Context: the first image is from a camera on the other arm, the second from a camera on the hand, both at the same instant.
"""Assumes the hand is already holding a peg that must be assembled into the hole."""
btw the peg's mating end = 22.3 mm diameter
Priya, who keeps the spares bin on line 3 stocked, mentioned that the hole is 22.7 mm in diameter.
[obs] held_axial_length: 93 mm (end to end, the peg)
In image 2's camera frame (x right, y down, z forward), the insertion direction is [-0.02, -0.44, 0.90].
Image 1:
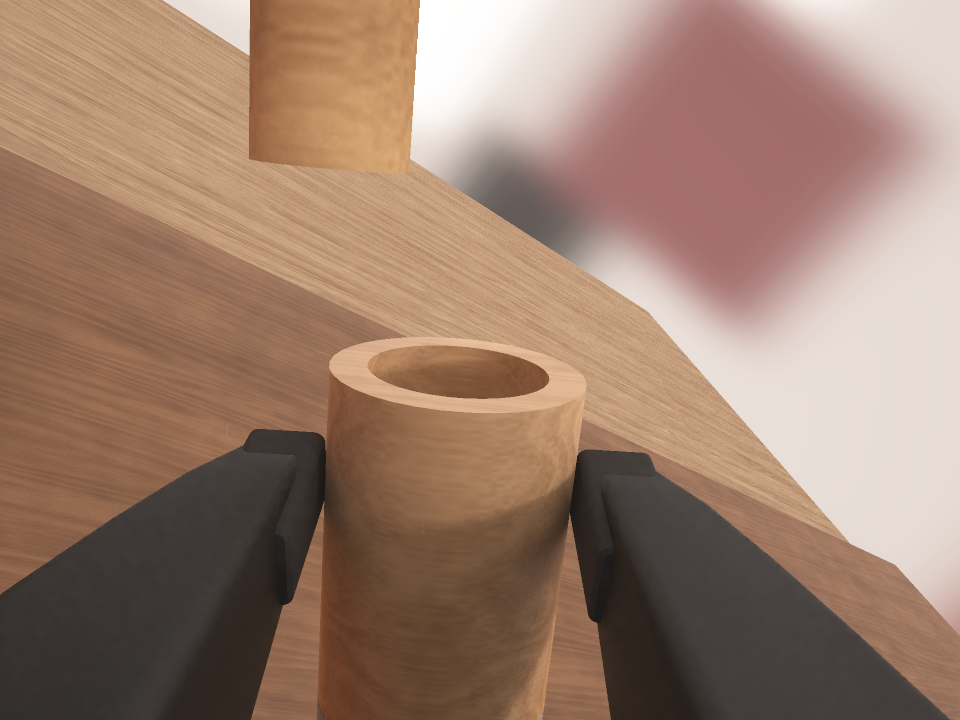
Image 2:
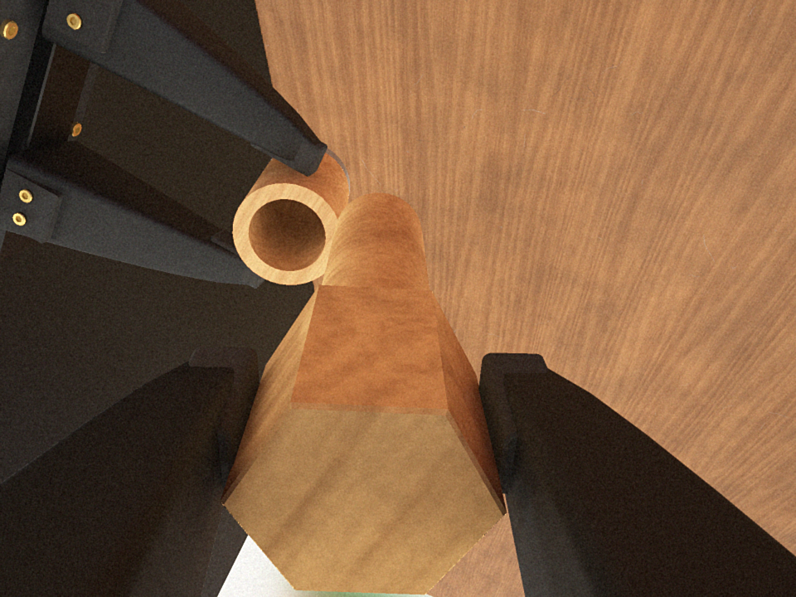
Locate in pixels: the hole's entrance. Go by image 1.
(458, 369)
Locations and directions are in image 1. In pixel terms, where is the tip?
(330, 165)
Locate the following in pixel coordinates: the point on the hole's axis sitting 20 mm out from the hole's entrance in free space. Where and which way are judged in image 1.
(472, 206)
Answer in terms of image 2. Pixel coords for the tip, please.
(378, 234)
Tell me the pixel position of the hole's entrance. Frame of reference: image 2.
(287, 236)
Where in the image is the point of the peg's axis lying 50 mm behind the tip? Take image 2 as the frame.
(373, 331)
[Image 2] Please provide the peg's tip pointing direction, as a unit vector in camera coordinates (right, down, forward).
[-0.01, -0.44, 0.90]
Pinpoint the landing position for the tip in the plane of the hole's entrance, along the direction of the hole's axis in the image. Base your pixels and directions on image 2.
(379, 207)
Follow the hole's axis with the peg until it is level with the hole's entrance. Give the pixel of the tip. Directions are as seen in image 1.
(325, 320)
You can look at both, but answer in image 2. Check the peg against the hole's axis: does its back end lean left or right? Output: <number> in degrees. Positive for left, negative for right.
0.7
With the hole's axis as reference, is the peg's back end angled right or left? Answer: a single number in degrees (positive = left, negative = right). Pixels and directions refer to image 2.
0.7
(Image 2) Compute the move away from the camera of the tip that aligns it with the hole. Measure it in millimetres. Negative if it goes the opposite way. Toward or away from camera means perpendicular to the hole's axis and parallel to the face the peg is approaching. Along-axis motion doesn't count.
15.2
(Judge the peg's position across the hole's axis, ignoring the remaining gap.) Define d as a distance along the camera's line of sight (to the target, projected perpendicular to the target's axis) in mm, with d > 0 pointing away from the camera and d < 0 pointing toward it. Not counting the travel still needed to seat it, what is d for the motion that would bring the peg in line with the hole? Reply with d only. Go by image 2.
15.2
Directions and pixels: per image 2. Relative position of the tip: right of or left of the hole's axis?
Right
